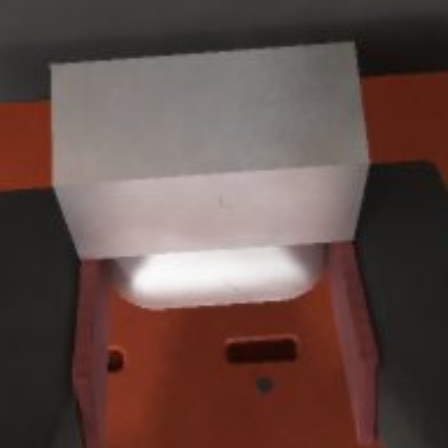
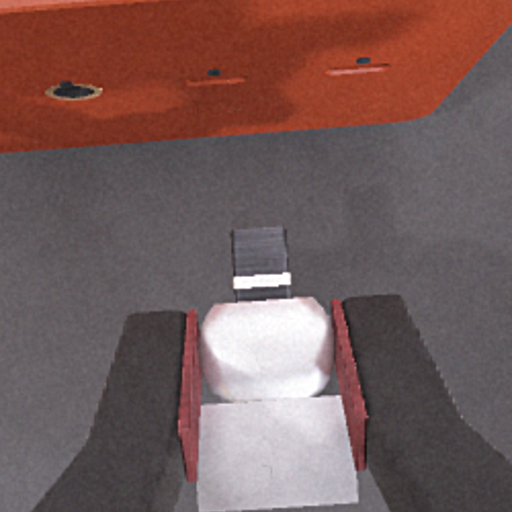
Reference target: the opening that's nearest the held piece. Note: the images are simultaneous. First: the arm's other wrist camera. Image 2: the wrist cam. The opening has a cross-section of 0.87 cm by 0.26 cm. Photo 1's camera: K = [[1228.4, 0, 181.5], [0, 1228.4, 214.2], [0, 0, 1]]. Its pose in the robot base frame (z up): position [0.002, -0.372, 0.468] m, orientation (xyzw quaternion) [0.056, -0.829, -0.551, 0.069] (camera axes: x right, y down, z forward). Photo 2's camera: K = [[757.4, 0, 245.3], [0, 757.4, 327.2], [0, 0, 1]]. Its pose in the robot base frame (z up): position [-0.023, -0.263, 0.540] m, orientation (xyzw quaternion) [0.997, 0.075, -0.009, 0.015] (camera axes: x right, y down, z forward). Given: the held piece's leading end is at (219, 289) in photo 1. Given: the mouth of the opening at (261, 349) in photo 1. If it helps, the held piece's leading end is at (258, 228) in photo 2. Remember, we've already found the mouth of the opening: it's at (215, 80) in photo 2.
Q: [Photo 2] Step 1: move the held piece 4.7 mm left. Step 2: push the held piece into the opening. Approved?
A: Yes. It's already straight, so go ahead.
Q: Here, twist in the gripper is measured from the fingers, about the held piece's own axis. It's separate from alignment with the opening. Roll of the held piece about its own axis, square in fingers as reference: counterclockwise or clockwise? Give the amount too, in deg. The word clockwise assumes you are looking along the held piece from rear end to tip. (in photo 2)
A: 0°
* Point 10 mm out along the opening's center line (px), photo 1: (262, 325)
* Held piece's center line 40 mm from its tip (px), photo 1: (206, 119)
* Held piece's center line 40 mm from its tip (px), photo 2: (277, 491)
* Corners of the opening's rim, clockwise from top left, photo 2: (186, 80), (244, 75), (245, 80), (187, 85)
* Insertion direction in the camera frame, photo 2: [-0.07, -1.00, -0.03]
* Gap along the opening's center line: 22.5 mm
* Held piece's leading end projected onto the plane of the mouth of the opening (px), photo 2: (247, 78)
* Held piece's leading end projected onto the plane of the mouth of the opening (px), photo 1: (223, 349)
